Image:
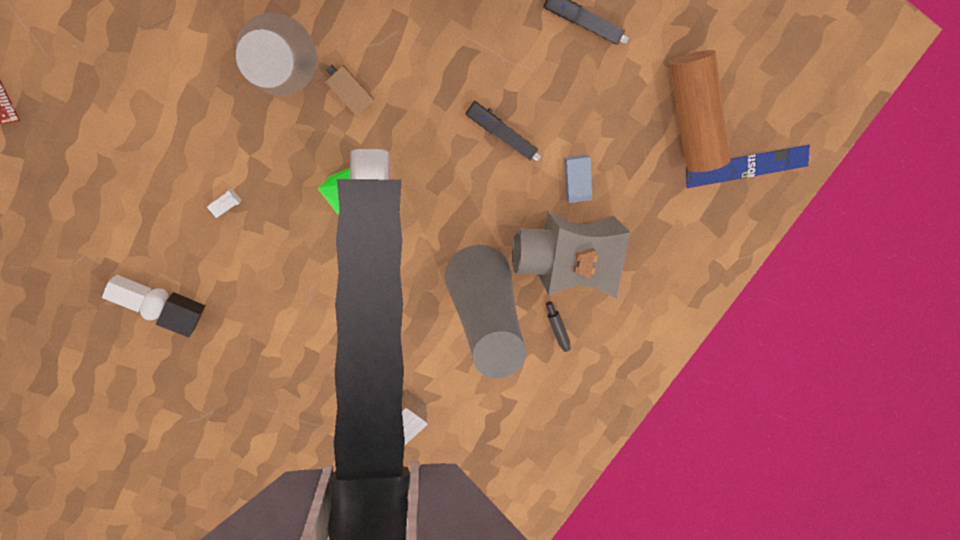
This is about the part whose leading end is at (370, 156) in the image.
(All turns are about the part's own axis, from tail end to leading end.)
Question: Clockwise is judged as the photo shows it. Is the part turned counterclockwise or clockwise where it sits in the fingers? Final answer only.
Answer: clockwise
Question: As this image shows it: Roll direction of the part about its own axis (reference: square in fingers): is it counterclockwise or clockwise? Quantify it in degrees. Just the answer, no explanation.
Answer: clockwise, 5°
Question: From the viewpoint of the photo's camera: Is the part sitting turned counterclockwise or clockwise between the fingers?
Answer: clockwise
